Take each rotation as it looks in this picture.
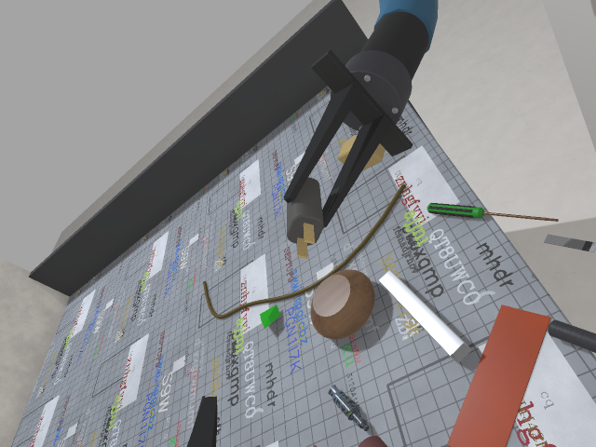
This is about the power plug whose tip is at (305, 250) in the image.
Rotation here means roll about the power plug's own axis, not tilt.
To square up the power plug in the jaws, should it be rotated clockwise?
yes
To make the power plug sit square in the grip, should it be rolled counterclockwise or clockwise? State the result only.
clockwise
